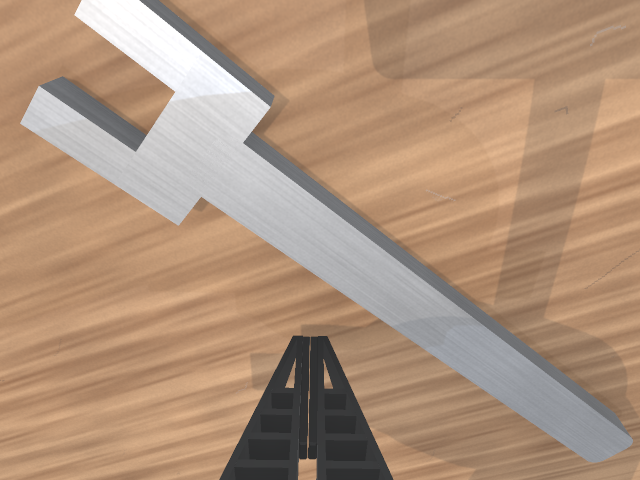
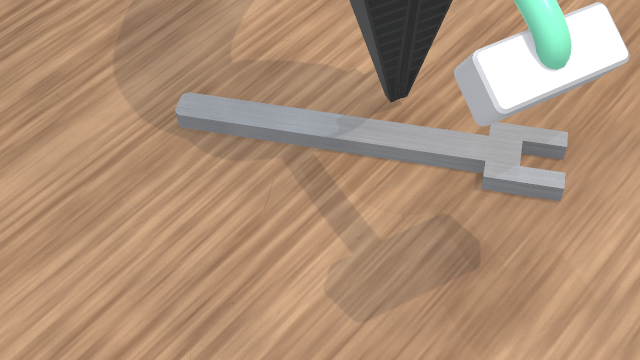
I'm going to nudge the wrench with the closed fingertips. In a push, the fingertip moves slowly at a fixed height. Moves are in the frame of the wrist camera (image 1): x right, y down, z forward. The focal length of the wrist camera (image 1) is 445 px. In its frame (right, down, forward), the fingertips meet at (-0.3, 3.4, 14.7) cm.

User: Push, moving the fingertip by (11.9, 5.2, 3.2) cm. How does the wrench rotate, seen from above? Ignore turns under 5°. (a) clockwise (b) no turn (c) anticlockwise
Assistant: b
